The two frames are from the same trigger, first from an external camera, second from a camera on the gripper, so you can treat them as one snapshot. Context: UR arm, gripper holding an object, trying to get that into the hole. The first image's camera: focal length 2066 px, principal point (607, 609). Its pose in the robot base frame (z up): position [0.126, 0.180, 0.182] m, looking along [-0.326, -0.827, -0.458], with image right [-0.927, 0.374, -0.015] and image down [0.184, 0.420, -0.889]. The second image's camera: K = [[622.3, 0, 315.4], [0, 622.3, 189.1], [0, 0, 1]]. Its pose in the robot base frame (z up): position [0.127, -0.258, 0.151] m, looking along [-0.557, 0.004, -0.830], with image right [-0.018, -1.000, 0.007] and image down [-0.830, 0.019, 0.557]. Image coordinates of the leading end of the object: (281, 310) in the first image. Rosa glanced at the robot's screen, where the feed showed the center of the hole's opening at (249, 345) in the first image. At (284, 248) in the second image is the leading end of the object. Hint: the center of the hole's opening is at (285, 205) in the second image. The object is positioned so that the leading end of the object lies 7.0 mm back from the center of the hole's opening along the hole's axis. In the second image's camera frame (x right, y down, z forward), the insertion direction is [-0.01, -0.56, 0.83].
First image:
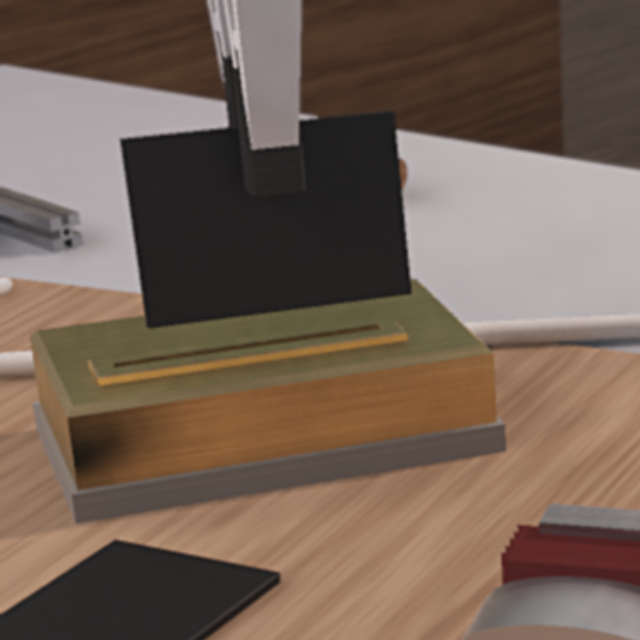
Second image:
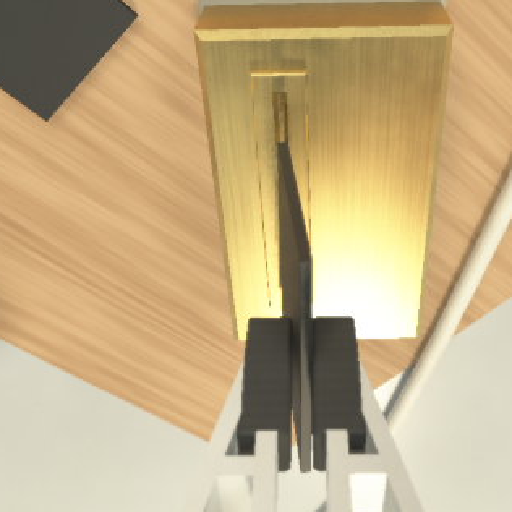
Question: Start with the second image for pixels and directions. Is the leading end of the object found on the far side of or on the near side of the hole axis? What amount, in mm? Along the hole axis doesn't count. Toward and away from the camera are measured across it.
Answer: 7.7 mm to the far side

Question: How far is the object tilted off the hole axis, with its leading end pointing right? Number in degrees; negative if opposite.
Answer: -8

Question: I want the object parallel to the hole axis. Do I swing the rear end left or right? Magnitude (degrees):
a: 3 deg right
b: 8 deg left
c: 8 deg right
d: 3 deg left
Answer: b

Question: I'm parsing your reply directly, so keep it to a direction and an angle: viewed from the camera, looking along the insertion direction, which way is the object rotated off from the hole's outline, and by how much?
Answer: clockwise 2°

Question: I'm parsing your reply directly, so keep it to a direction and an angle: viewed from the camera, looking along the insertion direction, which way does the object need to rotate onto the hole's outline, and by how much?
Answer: counterclockwise 2°
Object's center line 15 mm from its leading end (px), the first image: (273, 242)
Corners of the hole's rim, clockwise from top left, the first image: (112, 362), (378, 324), (381, 328), (115, 366)
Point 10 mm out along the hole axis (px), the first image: (245, 301)
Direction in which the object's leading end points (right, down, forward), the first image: [0.06, 0.94, 0.34]
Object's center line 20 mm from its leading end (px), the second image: (294, 306)
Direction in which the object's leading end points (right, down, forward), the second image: [-0.14, -0.55, 0.82]
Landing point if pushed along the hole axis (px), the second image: (285, 230)
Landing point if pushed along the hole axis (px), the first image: (284, 340)
